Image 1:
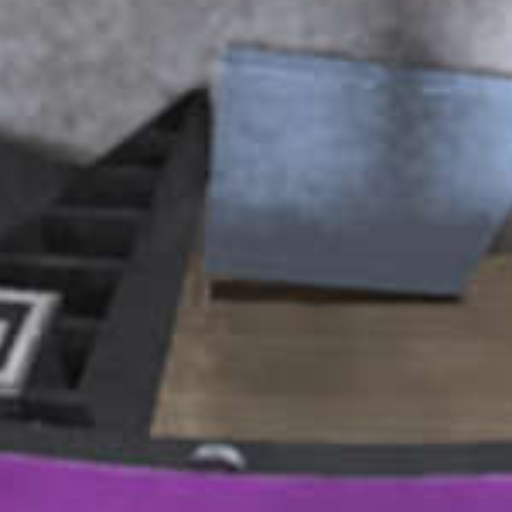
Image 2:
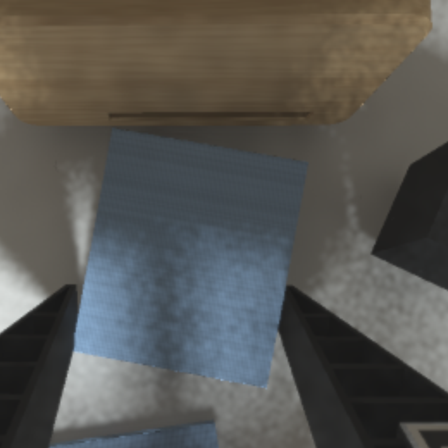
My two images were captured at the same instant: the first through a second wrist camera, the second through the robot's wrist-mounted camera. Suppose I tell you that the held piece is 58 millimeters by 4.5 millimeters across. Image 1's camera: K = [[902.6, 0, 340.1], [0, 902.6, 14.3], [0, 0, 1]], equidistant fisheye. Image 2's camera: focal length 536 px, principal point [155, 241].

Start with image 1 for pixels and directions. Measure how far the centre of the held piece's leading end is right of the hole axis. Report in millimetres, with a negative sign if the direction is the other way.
0

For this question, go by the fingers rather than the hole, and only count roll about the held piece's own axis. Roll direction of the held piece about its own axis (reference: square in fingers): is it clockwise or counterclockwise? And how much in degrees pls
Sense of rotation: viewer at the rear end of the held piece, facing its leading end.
counterclockwise, 1°

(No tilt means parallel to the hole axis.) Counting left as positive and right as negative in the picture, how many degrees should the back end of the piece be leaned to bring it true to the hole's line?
11°

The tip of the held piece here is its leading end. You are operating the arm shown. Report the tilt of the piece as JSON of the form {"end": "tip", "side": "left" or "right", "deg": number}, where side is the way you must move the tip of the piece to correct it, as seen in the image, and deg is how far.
{"end": "tip", "side": "right", "deg": 11}

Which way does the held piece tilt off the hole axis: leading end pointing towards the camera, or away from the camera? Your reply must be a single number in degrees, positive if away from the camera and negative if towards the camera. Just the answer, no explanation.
-7

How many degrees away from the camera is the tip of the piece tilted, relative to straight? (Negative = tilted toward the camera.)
-7°

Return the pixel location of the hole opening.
[335, 291]

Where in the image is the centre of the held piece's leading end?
[334, 277]

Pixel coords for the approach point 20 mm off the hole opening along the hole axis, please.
[333, 258]

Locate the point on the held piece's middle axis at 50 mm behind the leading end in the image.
[379, 139]

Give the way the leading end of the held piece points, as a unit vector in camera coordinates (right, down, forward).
[-0.16, 0.71, 0.68]

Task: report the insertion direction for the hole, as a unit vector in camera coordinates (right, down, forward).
[0.02, 0.62, 0.78]

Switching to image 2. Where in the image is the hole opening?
[209, 116]

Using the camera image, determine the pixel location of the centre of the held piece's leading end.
[209, 145]

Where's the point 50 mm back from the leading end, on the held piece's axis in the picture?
[179, 312]

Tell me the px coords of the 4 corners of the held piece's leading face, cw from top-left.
[112, 127], [308, 161], [304, 164], [114, 130]

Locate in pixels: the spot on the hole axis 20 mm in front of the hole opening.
[210, 181]

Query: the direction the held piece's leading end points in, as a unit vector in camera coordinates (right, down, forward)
[0.18, -0.98, -0.01]

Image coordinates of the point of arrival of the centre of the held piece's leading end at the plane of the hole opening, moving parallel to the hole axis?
[209, 116]

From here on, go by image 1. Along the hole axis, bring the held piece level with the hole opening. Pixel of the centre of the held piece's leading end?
[335, 291]

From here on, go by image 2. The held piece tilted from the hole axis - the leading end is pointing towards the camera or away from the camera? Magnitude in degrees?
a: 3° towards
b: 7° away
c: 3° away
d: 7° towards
d

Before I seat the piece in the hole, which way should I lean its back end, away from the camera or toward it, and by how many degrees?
Toward the camera, by 7 degrees.
